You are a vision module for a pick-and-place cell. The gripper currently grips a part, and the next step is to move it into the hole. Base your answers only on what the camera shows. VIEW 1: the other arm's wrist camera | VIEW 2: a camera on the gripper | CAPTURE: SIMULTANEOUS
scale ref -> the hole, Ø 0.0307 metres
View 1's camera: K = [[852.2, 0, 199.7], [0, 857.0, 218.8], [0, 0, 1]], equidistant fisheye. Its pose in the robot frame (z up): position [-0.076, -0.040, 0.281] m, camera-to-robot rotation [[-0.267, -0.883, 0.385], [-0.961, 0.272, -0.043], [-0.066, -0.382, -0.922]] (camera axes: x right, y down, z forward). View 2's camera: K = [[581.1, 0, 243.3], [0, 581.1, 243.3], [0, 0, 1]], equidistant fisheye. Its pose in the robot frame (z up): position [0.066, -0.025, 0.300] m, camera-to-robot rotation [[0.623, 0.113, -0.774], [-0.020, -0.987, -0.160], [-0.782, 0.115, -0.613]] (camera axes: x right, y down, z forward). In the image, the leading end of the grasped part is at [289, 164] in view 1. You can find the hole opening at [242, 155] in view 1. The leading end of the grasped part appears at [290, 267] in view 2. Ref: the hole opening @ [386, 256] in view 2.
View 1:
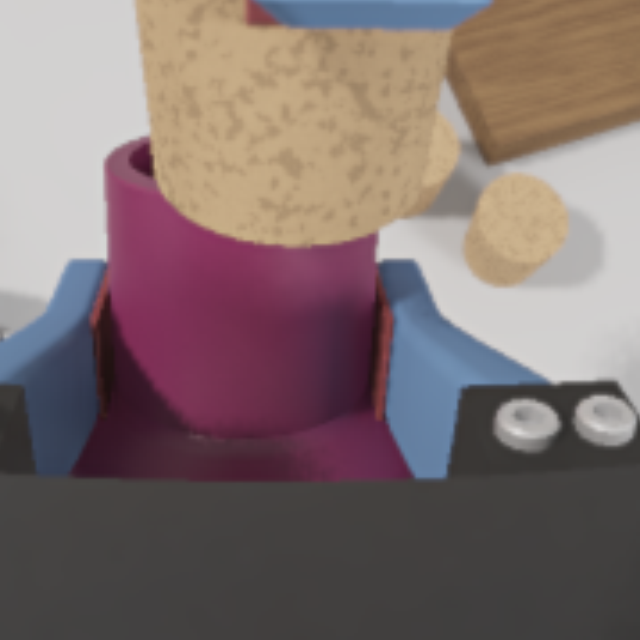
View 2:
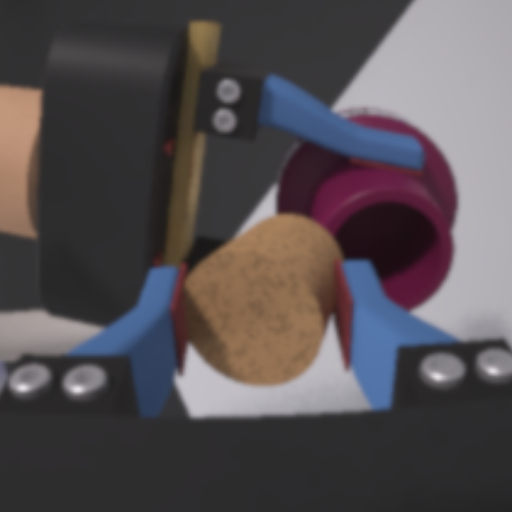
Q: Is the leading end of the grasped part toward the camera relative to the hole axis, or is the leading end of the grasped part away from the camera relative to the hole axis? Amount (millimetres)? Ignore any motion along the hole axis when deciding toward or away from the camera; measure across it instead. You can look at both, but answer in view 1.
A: 24.9 mm toward

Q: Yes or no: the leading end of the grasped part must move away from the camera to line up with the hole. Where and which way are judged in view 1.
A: Yes

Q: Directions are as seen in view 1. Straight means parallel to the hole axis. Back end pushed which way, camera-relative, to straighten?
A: Away from the camera.

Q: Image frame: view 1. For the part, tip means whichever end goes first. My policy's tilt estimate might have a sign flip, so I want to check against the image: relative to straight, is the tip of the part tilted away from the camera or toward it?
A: The tip is tilted away from the camera.
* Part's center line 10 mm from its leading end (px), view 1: [292, 78]
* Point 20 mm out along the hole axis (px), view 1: [241, 6]
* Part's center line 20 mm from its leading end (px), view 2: [265, 299]
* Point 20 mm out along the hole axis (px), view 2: [398, 290]
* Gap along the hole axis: 5.8 mm
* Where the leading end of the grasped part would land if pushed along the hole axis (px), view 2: [290, 257]
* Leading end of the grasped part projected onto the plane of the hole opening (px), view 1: [288, 217]
